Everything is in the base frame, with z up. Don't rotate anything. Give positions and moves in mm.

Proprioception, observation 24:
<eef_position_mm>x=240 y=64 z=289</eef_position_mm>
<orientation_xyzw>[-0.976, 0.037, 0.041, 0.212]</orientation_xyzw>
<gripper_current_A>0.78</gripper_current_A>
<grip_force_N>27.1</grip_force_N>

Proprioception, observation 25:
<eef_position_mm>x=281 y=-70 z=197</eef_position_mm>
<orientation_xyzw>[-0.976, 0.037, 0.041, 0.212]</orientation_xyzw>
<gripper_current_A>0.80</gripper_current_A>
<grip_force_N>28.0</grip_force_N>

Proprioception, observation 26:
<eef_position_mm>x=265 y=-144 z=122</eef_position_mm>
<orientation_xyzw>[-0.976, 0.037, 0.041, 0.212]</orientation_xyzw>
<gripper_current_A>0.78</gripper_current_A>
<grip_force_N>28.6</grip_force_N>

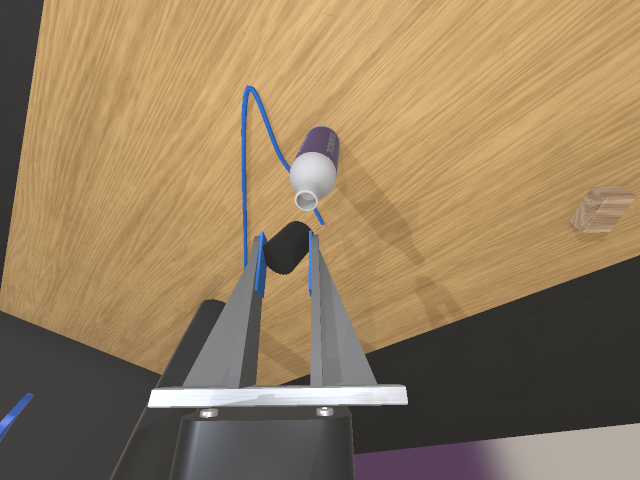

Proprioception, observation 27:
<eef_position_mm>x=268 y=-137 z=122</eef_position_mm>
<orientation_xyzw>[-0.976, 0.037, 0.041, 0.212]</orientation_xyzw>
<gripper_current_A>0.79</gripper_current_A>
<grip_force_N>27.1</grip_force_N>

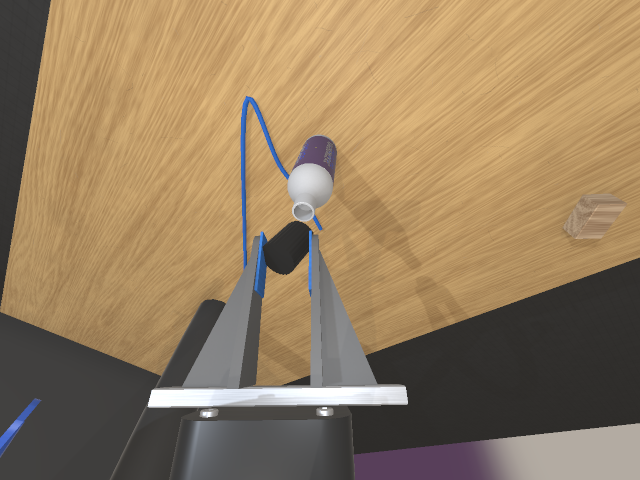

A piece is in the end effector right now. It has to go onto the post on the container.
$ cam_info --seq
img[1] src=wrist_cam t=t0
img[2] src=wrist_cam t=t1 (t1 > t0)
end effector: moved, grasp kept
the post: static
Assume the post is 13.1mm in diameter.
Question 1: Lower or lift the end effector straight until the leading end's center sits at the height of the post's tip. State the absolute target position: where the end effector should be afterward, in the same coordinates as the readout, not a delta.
x=268 y=-137 z=107

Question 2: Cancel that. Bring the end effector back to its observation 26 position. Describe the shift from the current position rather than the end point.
x=-3 y=-7 z=0

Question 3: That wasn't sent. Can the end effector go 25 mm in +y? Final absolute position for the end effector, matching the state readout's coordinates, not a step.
x=268 y=-112 z=122
